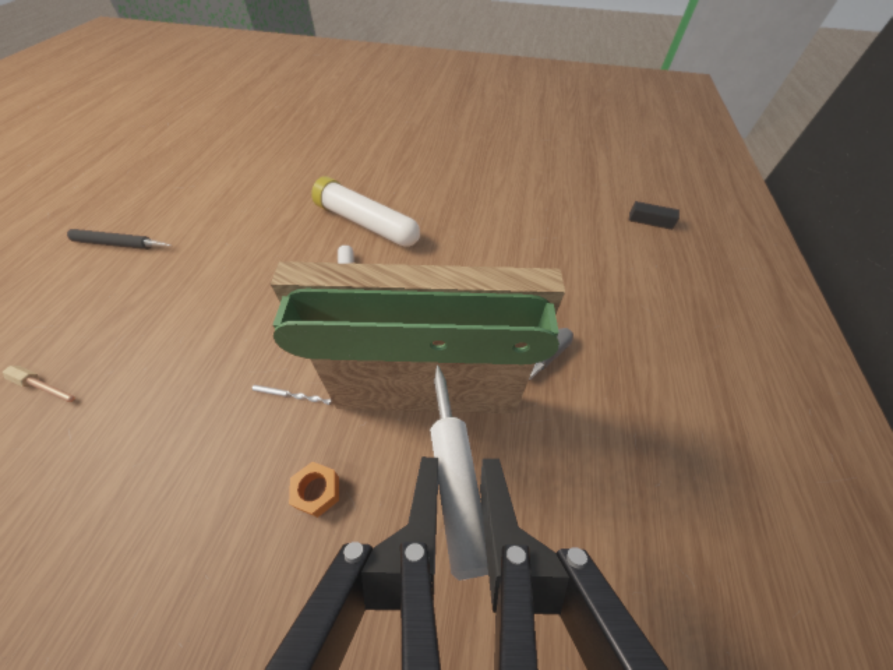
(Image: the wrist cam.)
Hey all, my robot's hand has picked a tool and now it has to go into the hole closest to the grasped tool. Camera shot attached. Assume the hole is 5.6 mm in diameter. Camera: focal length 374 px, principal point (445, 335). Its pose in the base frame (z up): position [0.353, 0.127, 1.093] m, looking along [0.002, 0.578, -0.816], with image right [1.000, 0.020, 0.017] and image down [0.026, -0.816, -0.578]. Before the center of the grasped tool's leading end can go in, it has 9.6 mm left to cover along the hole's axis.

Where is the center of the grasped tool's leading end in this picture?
(437, 365)
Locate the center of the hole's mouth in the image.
(438, 345)
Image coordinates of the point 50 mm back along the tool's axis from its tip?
(459, 491)
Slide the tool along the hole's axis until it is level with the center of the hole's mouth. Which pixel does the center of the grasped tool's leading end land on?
(438, 346)
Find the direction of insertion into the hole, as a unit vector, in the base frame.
[0.00, 1.00, 0.00]
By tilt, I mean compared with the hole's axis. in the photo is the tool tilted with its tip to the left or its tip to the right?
left
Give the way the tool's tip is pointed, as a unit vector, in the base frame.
[-0.18, 0.98, 0.01]
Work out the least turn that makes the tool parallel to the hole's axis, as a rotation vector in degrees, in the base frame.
[-1, 0, -10]
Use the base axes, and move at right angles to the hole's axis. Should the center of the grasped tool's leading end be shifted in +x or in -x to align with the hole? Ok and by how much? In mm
0 mm
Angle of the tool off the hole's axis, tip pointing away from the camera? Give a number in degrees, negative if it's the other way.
-0.4
